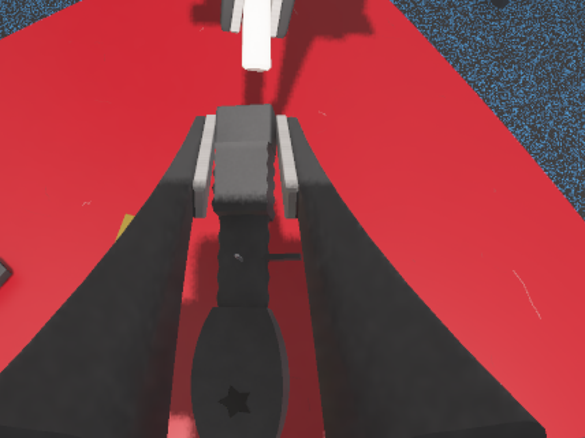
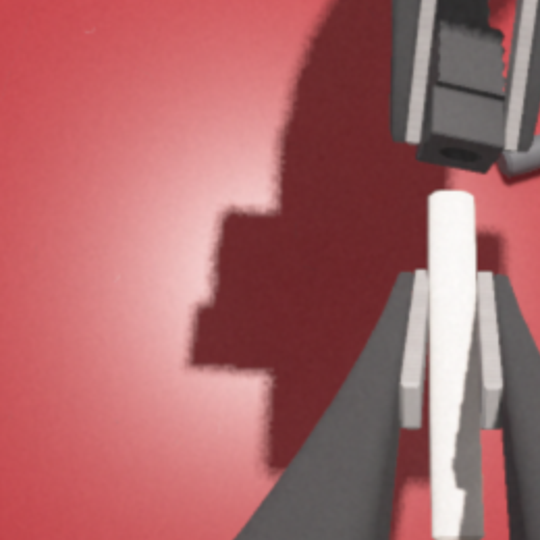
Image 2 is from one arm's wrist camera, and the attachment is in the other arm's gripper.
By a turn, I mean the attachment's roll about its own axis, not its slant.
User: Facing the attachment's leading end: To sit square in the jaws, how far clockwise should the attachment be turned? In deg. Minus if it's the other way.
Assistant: -11
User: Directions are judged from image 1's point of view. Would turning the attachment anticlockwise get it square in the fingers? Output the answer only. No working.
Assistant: no
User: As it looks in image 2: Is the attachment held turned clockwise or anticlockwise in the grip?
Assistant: clockwise
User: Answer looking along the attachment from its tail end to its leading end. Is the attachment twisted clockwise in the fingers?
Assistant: no
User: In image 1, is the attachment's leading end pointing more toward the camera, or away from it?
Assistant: away
